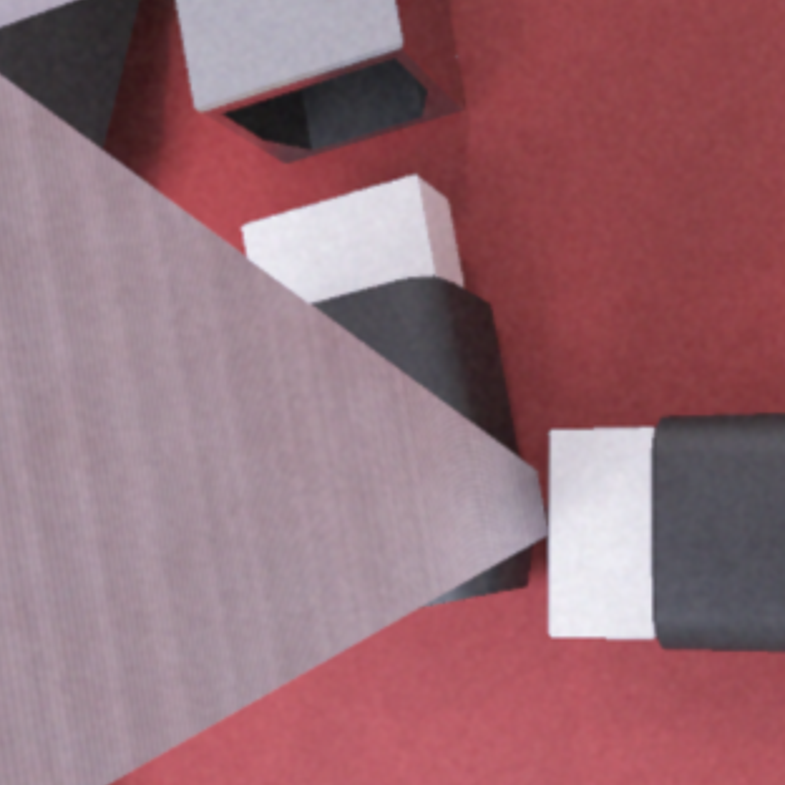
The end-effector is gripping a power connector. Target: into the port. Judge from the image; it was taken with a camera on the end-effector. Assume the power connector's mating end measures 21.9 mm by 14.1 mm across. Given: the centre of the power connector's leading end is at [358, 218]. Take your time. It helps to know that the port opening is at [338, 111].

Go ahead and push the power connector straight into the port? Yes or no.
Yes. It's lined up and straight, so slide it straight in.
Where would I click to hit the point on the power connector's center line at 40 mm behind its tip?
[417, 548]
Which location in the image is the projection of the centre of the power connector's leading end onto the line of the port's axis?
[357, 218]
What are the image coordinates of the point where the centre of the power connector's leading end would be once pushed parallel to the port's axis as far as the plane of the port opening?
[339, 111]
